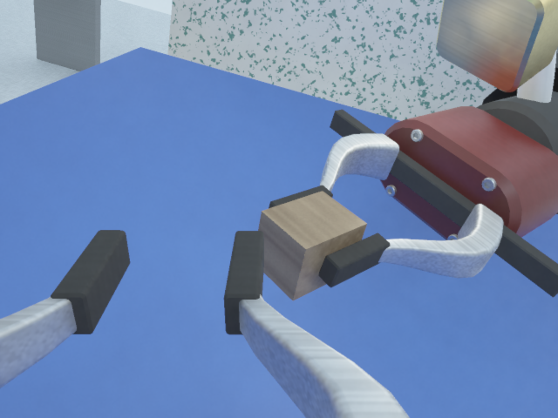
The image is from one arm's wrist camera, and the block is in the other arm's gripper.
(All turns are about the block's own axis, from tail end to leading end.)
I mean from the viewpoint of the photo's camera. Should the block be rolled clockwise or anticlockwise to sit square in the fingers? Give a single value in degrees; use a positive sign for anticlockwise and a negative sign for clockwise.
-5
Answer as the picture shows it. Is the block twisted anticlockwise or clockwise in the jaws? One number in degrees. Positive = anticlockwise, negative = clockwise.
+5
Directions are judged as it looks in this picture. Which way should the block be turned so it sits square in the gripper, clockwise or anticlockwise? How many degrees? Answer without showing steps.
Clockwise, 5 degrees
